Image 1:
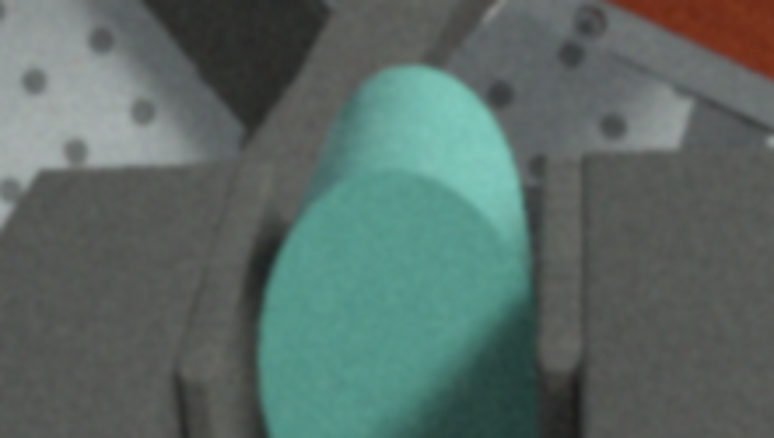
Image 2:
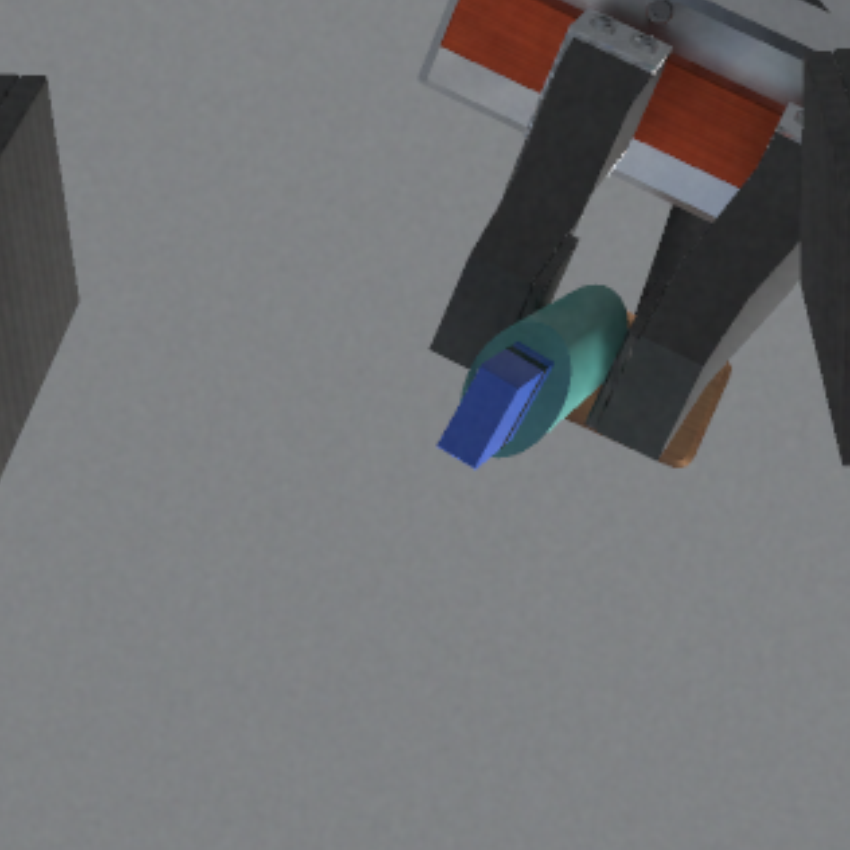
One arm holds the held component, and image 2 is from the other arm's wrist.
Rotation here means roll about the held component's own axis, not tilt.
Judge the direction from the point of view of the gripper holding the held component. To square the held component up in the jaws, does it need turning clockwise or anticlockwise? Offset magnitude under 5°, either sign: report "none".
none
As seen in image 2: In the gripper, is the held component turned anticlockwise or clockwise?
Clockwise
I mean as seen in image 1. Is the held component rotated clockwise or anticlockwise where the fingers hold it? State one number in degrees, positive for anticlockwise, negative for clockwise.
4
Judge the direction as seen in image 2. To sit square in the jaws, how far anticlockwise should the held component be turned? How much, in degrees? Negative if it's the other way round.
4
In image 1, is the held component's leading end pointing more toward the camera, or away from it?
Away
